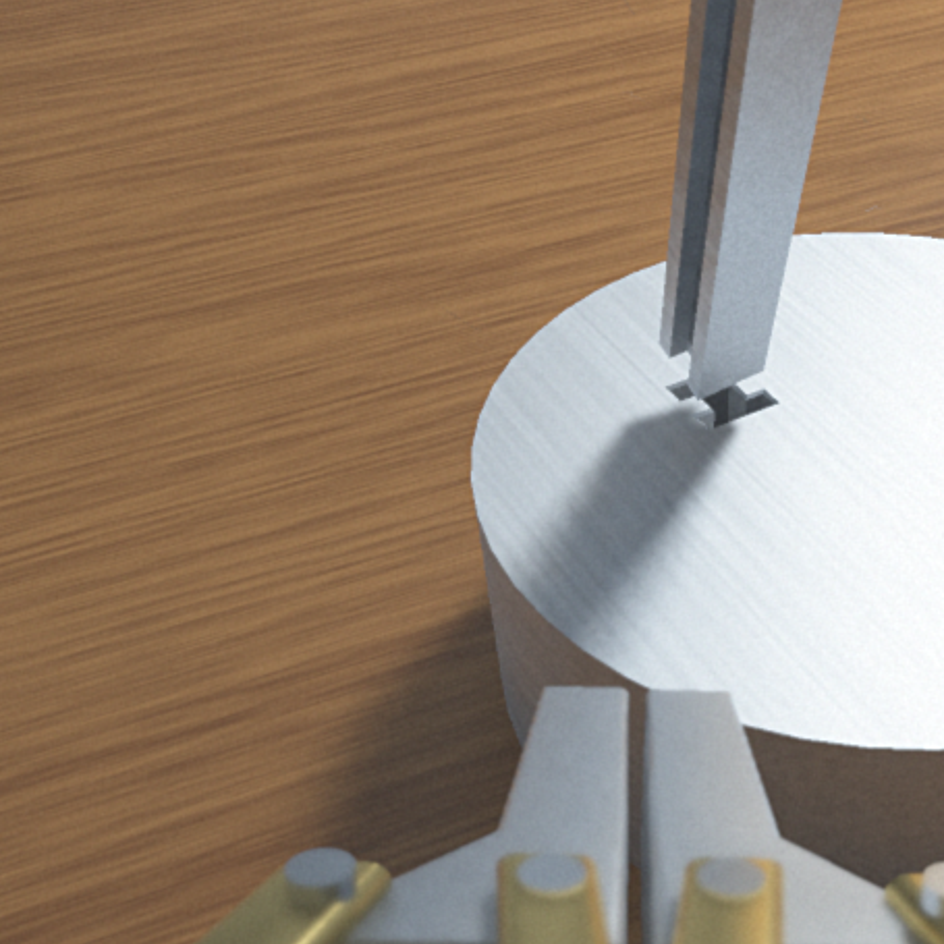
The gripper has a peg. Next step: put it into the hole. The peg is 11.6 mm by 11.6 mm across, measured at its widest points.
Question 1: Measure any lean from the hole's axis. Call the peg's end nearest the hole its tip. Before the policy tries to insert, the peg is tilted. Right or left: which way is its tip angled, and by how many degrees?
Left, 5 degrees

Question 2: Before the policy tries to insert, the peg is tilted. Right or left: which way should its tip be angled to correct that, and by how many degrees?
Right, 5 degrees

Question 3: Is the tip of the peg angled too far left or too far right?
Too far left

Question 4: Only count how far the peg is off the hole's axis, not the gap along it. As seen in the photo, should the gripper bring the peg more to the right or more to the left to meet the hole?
It should bring it more to the right.

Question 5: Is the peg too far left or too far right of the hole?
left

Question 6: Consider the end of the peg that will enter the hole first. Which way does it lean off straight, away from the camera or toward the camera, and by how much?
Away from the camera, 18°

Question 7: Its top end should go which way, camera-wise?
Away from the camera.
